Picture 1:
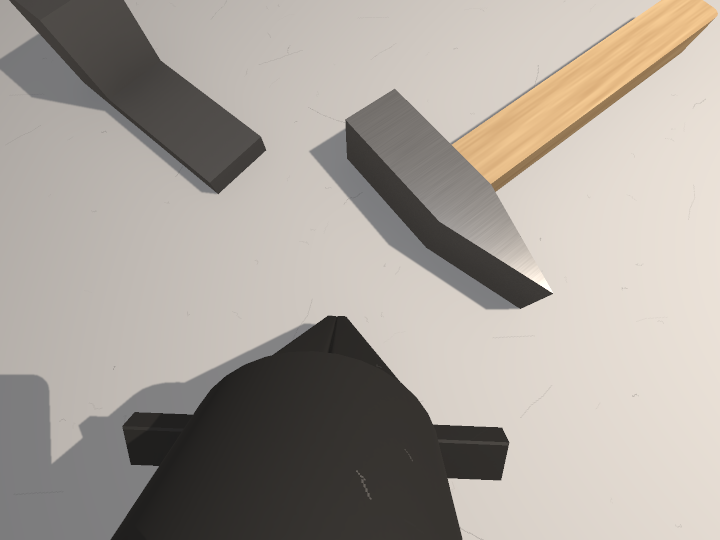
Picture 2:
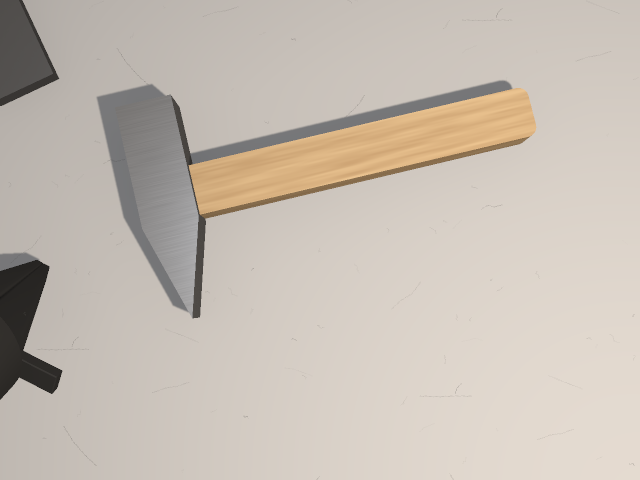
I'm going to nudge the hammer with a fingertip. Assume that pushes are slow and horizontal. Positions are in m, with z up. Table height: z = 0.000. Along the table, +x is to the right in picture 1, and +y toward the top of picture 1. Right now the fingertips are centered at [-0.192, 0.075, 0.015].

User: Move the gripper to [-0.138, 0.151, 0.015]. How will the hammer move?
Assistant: It slides along with almost no turn.

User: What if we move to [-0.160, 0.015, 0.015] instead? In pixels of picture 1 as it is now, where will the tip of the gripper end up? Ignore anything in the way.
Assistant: [416, 482]

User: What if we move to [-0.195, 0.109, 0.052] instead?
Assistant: [324, 220]
